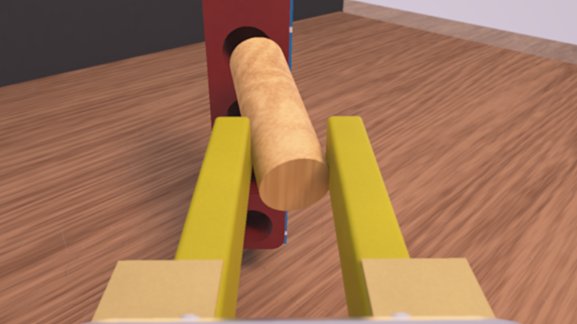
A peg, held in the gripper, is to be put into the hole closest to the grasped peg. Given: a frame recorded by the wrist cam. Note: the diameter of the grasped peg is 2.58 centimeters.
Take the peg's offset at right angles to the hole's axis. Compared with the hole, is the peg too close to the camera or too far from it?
Too close
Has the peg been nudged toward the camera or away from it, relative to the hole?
Toward it
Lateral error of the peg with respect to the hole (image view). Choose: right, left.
Right
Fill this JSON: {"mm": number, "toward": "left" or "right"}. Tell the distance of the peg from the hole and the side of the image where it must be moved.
{"mm": 5, "toward": "left"}
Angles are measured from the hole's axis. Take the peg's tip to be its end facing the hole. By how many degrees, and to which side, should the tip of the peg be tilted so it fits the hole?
14° to the right
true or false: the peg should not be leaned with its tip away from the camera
false
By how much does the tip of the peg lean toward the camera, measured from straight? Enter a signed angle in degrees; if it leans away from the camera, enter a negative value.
10°
